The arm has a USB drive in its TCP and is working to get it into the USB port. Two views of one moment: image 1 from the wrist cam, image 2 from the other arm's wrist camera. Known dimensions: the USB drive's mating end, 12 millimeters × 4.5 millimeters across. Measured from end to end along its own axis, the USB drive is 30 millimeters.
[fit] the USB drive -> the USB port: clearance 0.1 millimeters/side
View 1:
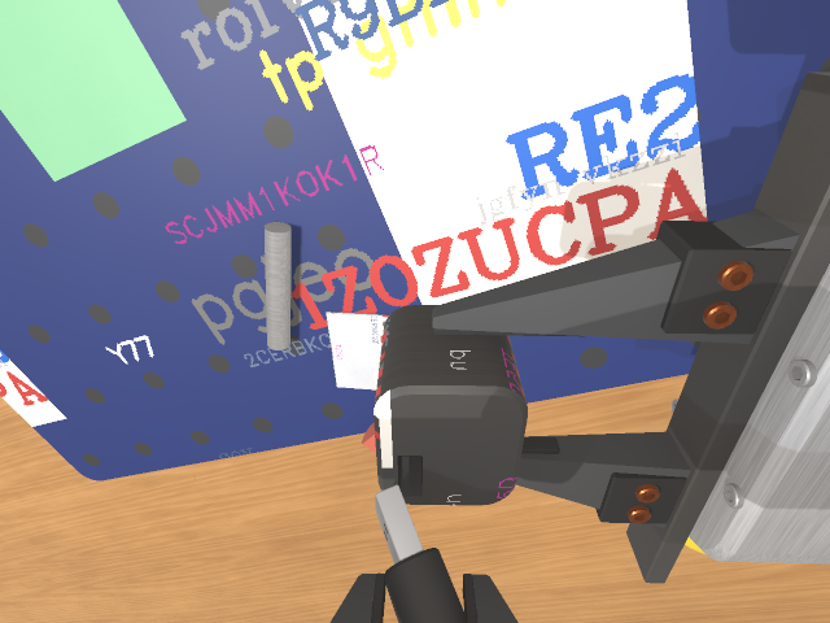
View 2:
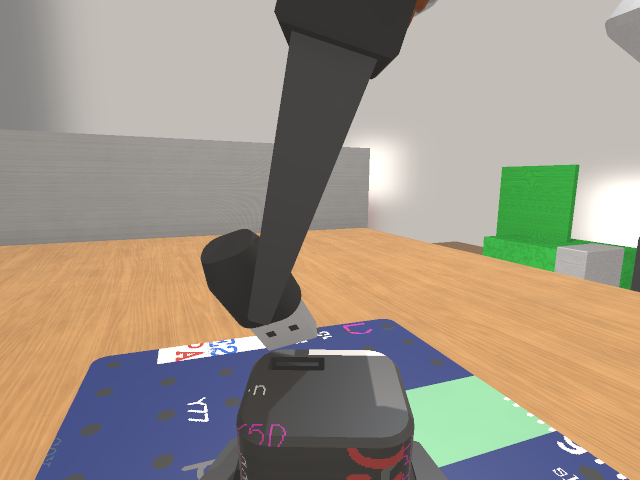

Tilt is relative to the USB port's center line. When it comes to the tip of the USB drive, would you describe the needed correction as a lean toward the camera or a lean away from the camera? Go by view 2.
Toward

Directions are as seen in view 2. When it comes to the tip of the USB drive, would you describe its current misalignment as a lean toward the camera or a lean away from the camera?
Away

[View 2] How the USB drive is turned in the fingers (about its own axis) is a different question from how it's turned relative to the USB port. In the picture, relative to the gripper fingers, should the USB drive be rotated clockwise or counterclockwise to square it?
It should be rotated counterclockwise.

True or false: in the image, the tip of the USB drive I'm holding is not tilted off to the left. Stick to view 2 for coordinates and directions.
True

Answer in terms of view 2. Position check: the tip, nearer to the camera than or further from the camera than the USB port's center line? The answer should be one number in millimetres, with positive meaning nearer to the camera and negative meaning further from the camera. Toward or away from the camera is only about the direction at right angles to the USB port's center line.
-4.6

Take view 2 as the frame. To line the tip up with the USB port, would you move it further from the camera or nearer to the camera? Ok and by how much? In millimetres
4.6 mm nearer

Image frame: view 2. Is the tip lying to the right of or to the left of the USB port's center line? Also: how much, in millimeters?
0.8 mm left

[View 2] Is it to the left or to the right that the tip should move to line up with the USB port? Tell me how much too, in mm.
0.8 mm right

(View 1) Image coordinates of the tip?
[386, 498]

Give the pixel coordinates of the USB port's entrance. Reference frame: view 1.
[410, 476]

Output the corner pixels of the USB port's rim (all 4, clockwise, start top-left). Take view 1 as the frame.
[397, 455], [422, 455], [422, 496], [398, 496]

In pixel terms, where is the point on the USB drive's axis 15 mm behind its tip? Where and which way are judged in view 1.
[416, 580]

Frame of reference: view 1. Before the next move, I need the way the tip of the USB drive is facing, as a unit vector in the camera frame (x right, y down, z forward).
[-0.39, -0.75, 0.54]

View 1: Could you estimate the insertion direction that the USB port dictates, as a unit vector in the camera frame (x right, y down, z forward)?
[0.01, -0.54, 0.84]

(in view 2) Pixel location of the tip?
[292, 336]

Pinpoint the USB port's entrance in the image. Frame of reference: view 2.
[296, 363]

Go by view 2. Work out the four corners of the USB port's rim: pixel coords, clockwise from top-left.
[270, 356], [324, 357], [324, 370], [267, 369]

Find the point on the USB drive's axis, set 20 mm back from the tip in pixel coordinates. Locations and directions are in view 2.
[252, 281]

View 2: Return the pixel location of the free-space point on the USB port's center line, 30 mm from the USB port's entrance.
[294, 233]

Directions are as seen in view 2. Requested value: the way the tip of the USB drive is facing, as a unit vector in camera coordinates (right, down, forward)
[0.35, 0.70, 0.62]

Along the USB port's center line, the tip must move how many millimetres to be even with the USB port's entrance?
4.0 mm

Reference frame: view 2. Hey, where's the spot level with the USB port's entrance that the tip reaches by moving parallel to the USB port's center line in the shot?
[293, 351]

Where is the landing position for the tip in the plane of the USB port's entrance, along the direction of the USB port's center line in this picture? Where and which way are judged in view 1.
[387, 480]

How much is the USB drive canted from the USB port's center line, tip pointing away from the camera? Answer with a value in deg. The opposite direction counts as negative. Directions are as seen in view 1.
-21
